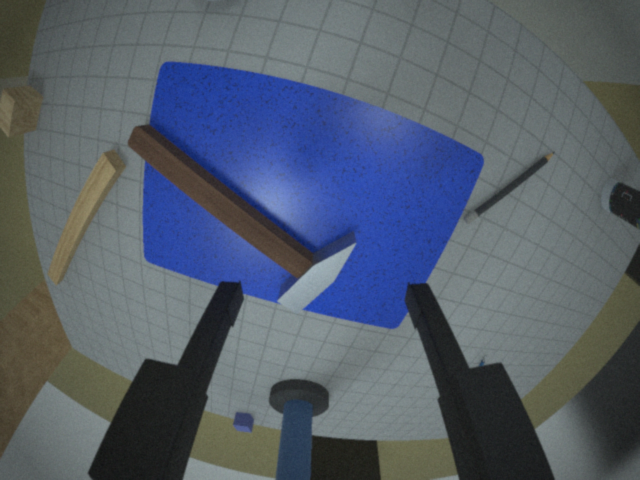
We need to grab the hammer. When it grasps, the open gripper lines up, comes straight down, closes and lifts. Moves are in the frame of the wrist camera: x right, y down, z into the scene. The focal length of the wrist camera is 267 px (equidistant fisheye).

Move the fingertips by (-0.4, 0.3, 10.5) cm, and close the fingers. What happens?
It's held firmly, and lifts cleanly.

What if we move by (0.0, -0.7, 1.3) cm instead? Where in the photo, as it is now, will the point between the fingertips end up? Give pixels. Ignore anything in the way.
(323, 275)

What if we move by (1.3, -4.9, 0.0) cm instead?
(349, 194)
